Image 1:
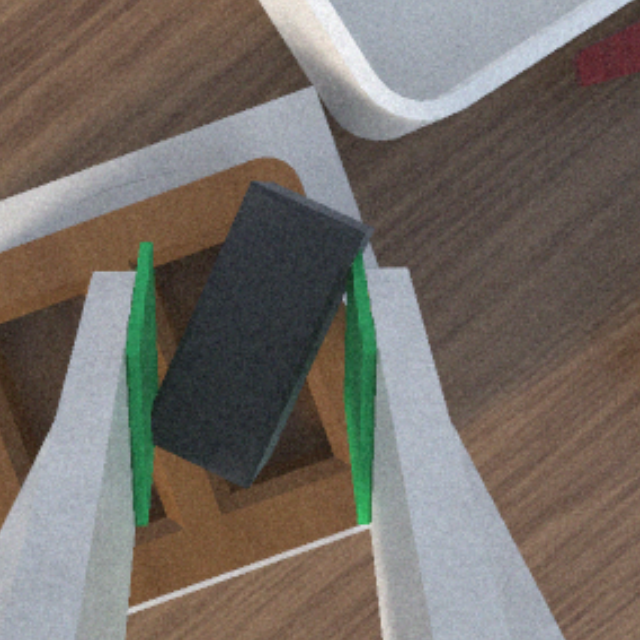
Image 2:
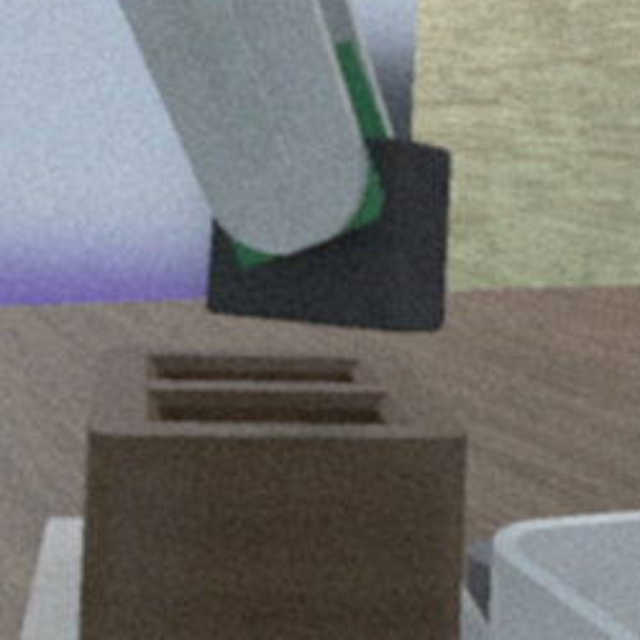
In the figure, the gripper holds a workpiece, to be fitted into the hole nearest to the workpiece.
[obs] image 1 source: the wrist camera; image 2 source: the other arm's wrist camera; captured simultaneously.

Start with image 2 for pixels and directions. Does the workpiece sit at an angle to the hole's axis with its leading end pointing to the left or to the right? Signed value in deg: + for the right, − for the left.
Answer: -1.3

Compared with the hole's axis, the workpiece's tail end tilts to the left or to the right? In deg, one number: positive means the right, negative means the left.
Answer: +1.3

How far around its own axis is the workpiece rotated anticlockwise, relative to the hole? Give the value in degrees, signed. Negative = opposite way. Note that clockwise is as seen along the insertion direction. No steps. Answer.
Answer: -44.3

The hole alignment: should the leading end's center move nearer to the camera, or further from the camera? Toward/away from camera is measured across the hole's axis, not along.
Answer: Further

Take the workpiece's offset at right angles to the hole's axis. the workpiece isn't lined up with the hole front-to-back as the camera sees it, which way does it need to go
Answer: back, away from the camera

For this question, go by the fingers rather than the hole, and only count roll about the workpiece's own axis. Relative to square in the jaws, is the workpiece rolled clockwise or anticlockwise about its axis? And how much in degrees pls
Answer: Clockwise, 24.8°

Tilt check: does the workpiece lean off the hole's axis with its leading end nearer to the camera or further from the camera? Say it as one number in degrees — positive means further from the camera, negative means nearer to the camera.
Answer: -7.4

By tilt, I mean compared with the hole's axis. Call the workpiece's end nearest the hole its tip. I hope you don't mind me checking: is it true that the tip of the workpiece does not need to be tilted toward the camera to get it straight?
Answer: Yes

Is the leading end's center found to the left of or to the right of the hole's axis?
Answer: Right
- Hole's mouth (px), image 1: (242, 364)
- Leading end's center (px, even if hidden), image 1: (273, 319)
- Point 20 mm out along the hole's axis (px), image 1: (242, 382)
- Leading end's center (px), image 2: (321, 322)
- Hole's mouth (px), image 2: (274, 406)
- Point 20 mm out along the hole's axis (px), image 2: (280, 262)
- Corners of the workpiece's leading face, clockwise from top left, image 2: (212, 314), (265, 314), (436, 332), (387, 332)
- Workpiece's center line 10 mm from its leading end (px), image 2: (326, 248)
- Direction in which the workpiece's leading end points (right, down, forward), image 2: [-0.07, 0.99, -0.16]
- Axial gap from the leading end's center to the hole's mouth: 1.3 cm
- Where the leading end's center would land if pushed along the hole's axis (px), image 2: (317, 417)
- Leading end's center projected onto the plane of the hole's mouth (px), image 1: (271, 311)

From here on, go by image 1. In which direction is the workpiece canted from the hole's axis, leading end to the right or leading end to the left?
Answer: Right

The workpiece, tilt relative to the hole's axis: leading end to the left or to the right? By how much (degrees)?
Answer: Right, 7.5°
